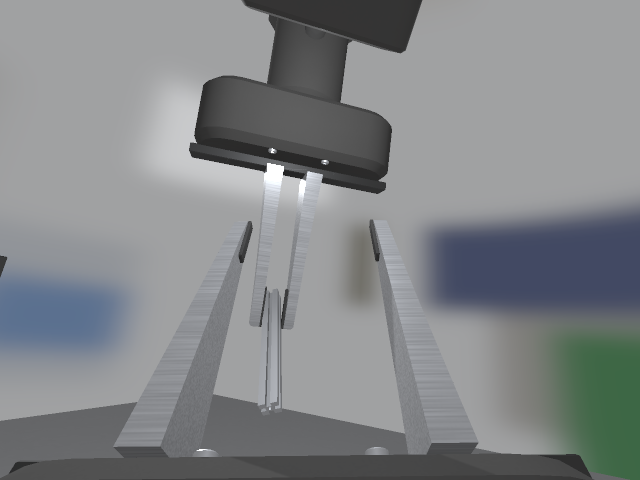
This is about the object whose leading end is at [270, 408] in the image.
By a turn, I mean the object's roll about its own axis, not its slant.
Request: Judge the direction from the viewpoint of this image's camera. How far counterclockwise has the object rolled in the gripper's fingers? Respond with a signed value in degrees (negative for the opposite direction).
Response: 25
